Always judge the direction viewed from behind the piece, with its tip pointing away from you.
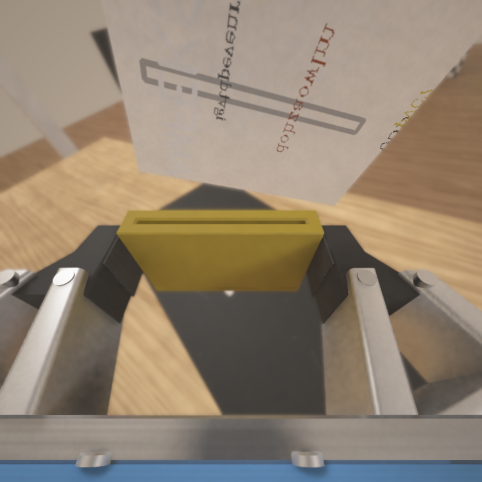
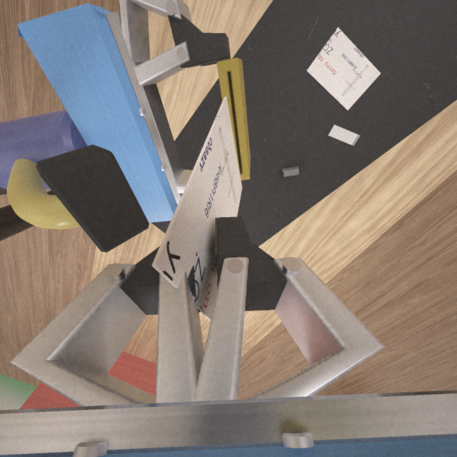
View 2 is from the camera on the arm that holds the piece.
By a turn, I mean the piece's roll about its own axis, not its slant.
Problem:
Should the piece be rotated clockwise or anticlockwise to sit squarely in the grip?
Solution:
clockwise
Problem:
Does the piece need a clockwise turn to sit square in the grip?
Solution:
yes
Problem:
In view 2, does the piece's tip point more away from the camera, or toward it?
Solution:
away
